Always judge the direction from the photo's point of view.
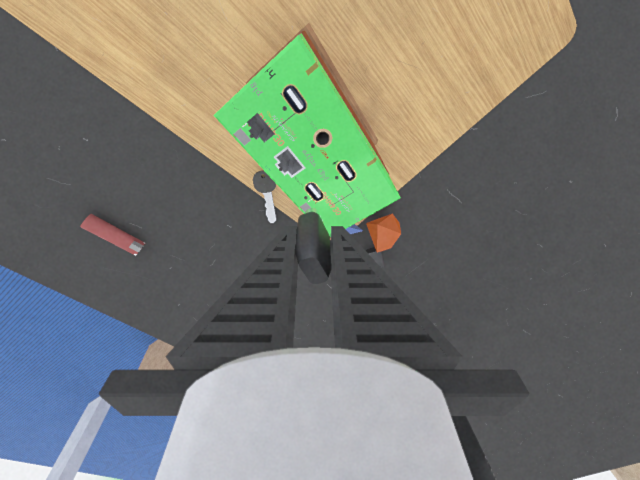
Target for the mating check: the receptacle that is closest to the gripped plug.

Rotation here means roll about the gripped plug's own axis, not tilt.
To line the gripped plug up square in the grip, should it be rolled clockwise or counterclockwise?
clockwise
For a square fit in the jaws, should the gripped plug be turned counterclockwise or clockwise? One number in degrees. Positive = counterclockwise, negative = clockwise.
-23
